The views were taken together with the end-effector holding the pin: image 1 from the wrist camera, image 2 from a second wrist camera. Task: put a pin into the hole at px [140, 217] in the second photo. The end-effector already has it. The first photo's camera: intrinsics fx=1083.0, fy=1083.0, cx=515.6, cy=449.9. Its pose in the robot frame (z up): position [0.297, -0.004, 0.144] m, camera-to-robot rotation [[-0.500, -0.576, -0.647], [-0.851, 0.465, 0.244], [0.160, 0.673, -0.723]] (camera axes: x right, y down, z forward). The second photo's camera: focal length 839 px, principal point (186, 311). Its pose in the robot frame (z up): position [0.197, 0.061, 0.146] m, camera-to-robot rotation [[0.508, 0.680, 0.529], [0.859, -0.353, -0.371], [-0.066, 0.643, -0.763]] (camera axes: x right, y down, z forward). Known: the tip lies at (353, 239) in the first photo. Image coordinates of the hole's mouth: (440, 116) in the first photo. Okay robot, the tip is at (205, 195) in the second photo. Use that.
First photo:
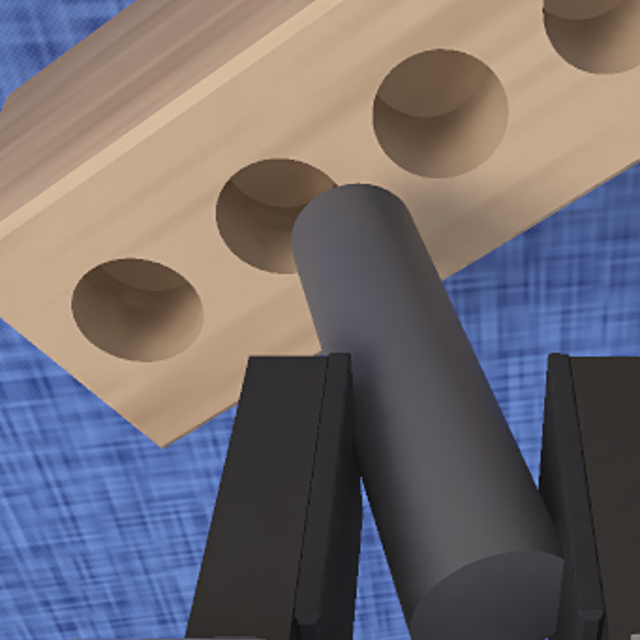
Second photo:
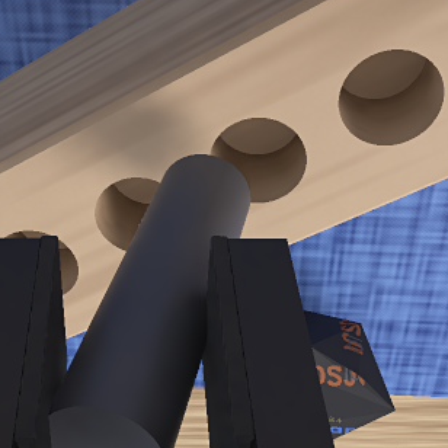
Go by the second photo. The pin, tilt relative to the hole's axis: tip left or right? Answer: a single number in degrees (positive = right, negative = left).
9
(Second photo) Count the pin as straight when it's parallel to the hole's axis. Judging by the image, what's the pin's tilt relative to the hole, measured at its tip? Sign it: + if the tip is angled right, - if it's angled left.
9°
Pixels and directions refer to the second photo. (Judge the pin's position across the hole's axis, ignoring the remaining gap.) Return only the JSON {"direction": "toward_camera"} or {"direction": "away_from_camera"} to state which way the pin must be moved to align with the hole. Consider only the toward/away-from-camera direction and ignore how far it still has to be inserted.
{"direction": "away_from_camera"}
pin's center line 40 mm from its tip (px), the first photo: (464, 528)
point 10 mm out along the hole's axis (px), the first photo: (452, 164)
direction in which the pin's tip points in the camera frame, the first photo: [-0.31, -0.67, 0.67]
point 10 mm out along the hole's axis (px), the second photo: (132, 256)
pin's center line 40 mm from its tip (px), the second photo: (124, 396)
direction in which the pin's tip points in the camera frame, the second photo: [0.22, -0.60, 0.77]
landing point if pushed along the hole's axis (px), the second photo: (207, 168)
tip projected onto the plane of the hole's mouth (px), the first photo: (349, 202)
